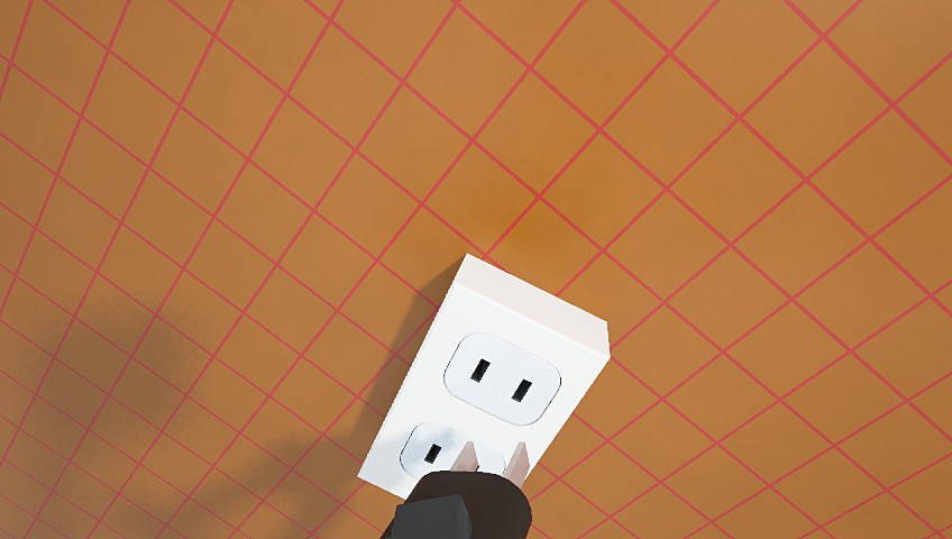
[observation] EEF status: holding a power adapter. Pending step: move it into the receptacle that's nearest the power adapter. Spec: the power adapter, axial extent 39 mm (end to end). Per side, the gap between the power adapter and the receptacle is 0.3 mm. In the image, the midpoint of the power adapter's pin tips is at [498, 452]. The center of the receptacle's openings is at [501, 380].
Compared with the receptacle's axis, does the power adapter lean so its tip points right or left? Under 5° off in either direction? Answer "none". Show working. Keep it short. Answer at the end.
Tip at [498, 452]
10 mm back along its center line: [484, 479]
If it were straight, that would be at [492, 485]
The difference has a component of 8.8 px left
At about 4.68 px/mm, that's 8.8 / 4.68 = 1.9 mm
Its back end leans asin(1.9 / 10) = 11° that way, so its tip points right
=> Right

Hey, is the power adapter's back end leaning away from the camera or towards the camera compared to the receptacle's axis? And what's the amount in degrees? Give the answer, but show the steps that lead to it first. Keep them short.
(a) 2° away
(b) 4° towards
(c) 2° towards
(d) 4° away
Tip at [498, 452]
10 mm back along its center line: [484, 479]
If it were straight, that would be at [492, 485]
The difference has a component of 2.6 px towards the camera
At about 3.49 px/mm, that's 2.6 / 3.49 = 0.7 mm
Its back end leans asin(0.7 / 10) = 4° that way, so its tip points away from the camera
=> b

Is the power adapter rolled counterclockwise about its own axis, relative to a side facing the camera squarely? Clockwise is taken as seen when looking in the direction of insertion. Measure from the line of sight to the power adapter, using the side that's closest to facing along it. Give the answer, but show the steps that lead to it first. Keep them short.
Across its tip, its midline runs from [470, 452] to [528, 453]
Square to the camera, that would run from [471, 437] to [526, 468]
So it's rolled about 34° counterclockwise
=> Yes

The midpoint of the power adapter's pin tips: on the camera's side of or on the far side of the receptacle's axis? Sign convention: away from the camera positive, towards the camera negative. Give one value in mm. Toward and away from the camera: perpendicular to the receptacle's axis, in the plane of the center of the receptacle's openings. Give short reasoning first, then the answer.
Tip at [498, 452], receptacle at [501, 380]
Gap along the axis ≈ 26.9 mm
Pushed straight in, it lands at [511, 384]
Its miss has a component of 1.2 px away from the camera
Scale that way ≈ 3.01 px/mm
Offset = 1.2 / 3.01 = 0.4 mm
=> 0.4

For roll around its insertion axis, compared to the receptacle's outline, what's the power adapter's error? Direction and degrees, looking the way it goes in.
Counterclockwise 39°
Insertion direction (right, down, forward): [0.16, -0.40, 0.90]
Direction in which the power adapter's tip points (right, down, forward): [0.33, -0.29, 0.90]
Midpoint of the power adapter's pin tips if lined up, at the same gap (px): [486, 448]
